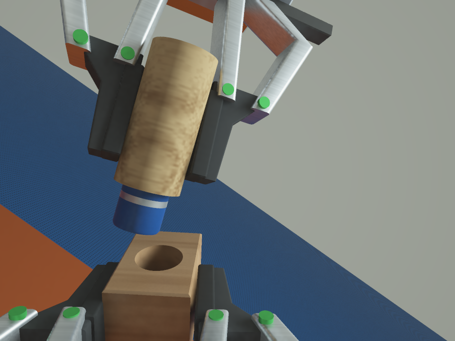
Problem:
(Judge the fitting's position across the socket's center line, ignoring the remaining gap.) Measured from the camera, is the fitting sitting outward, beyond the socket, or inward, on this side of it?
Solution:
Outward
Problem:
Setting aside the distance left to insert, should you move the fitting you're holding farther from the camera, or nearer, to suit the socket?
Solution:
Nearer
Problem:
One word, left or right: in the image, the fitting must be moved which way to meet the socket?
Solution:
right
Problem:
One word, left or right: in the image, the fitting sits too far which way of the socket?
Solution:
left
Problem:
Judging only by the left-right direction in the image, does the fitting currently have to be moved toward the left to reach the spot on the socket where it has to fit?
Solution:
No
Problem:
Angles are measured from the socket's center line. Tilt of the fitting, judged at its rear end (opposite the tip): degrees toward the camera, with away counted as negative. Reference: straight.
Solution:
-12°
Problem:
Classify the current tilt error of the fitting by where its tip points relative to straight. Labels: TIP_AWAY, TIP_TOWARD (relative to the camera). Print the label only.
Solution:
TIP_TOWARD
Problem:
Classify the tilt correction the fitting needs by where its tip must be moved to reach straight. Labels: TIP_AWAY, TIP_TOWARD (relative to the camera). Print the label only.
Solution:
TIP_AWAY
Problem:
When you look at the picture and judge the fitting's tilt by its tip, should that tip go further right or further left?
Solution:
The tip should go further right.
